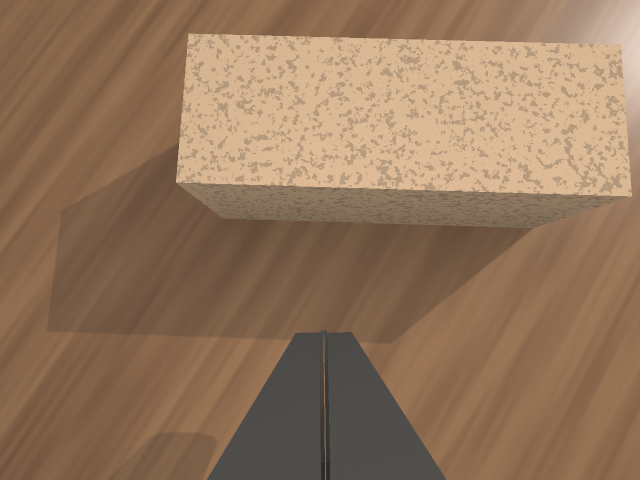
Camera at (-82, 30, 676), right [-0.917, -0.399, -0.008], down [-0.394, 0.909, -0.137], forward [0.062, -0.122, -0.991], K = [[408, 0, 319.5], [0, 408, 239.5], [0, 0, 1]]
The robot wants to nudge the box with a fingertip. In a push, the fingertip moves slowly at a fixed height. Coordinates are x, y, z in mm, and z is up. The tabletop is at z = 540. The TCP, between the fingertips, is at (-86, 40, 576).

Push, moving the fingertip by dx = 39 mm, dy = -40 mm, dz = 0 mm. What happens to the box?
It slides, and turns clockwise by about 20° (seen from above).

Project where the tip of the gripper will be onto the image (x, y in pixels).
(245, 134)

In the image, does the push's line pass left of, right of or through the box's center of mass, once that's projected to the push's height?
Left of it

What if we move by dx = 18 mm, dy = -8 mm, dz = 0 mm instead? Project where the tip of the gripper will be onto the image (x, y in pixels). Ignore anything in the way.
(267, 283)

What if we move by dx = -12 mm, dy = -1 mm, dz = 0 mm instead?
(370, 360)

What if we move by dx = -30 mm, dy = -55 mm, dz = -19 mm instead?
(491, 202)

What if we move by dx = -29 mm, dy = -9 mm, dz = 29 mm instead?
(503, 382)
